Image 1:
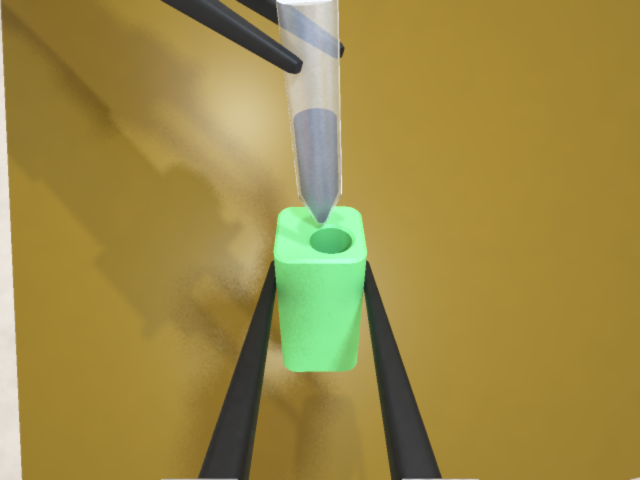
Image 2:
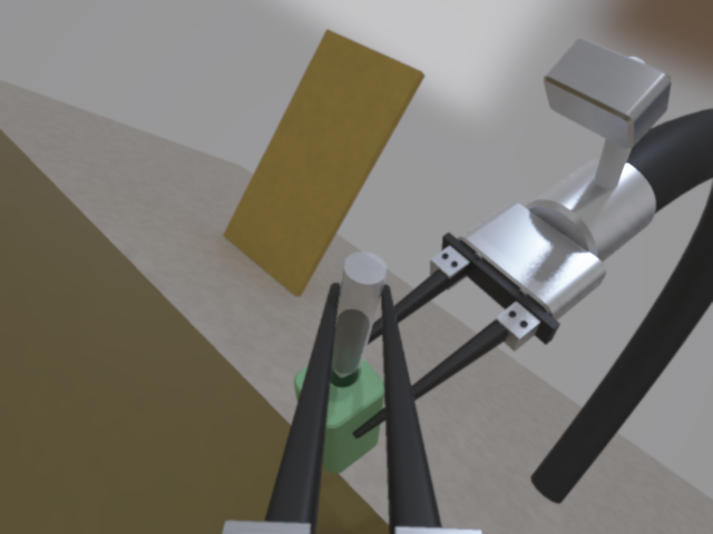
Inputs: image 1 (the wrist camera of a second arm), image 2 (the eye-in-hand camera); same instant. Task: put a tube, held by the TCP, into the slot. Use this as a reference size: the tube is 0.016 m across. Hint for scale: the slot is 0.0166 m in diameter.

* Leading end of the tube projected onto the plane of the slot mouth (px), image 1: [321, 233]
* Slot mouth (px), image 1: [330, 238]
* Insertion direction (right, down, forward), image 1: [0.00, 0.79, 0.61]
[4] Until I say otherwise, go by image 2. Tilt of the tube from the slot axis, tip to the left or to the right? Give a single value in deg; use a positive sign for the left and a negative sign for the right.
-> 7
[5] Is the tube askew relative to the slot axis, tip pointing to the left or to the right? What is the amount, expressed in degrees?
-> 7° left
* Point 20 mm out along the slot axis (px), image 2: [342, 350]
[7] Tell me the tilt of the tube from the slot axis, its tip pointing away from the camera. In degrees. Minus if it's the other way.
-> -1
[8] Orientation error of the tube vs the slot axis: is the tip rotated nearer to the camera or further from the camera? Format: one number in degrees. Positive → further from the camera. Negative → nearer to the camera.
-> -1
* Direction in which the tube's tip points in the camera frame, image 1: [0.05, 0.71, 0.70]
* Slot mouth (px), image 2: [342, 371]
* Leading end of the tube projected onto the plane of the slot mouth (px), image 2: [341, 379]
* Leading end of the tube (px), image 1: [321, 221]
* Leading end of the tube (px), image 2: [341, 374]
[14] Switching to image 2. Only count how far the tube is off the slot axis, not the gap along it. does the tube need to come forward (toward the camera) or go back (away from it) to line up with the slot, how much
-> back, 4.6 mm
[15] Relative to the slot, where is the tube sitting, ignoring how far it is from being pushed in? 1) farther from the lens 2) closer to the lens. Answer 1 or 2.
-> 2
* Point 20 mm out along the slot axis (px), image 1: [331, 193]
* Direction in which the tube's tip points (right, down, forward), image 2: [-0.14, 0.67, 0.73]
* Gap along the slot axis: 5.7 mm
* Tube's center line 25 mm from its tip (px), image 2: [348, 345]
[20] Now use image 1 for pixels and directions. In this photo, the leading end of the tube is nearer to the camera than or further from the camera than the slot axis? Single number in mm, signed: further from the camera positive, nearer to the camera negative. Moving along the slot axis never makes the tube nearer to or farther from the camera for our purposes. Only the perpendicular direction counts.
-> 2.9
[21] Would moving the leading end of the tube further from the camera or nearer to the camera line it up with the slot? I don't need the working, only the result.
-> Nearer
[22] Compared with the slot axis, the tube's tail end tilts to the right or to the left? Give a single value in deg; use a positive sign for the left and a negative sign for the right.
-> 3
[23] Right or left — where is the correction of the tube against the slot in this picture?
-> Right
